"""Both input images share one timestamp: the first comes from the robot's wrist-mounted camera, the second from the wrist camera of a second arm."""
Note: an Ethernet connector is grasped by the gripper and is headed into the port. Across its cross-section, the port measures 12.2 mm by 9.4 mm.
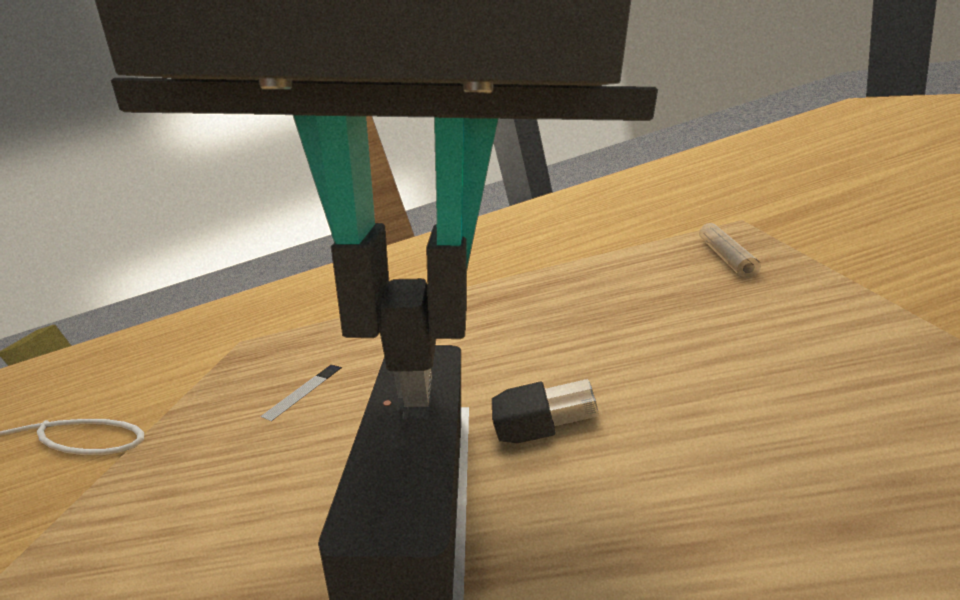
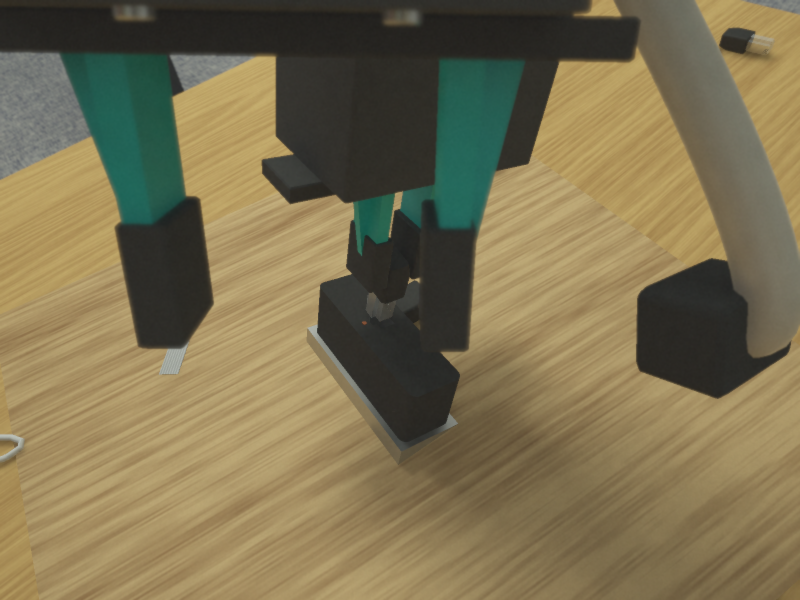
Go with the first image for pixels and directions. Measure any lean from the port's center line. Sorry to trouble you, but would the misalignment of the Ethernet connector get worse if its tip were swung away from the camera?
Yes

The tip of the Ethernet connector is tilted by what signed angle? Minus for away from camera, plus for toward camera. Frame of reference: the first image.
-8°

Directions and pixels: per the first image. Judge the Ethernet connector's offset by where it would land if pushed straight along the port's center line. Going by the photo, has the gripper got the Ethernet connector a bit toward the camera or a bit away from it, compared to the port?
A bit away from the camera, 2.2 mm.

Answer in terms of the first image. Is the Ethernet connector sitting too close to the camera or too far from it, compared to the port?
Too far

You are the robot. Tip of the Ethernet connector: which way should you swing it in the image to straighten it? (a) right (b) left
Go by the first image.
b

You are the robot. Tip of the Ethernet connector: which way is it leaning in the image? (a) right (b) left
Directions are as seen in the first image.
a
